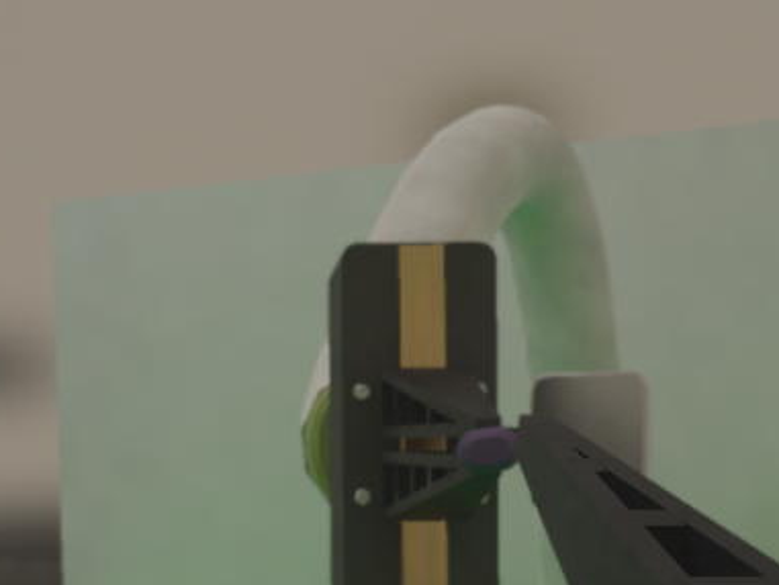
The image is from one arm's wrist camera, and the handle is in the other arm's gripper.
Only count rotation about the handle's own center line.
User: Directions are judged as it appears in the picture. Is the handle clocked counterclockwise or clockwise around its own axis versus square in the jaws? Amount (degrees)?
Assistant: 7.9° counterclockwise
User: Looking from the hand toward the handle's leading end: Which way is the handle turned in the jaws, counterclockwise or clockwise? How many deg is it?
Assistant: 7.9° clockwise
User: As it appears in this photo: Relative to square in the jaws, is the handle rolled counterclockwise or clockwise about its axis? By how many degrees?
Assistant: 7.9° counterclockwise
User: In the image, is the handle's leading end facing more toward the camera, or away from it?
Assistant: toward
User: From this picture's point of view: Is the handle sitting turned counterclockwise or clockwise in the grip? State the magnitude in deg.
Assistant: 7.9° counterclockwise
